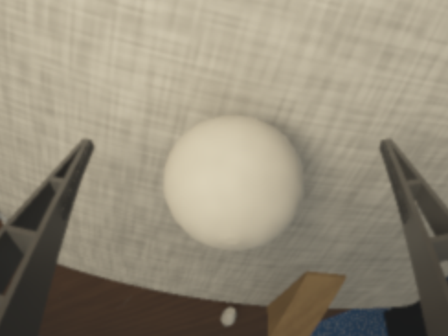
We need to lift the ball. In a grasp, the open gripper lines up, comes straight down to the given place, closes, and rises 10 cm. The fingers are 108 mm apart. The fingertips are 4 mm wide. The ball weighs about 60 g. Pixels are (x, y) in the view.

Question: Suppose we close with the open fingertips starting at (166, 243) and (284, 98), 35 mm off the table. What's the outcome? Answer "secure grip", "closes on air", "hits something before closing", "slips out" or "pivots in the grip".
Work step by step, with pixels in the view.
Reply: Way in: clear.
The fingers overlap it by 21 mm from their tips.
Width at the pads: 52 mm
Once gripped, the pads press on it about 20° from head-on.
Weight: about 60 g
Center of mass: (233, 182), 9 mm horizontally from the middle of where it's gripped
The pads can hold that.
Answer: secure grip
